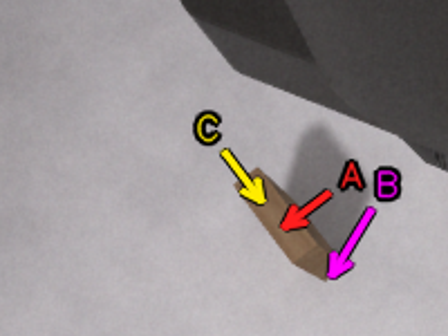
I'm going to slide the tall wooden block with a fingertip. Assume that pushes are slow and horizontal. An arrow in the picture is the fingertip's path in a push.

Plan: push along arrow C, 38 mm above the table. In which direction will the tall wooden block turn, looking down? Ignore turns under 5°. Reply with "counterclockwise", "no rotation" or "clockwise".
no rotation
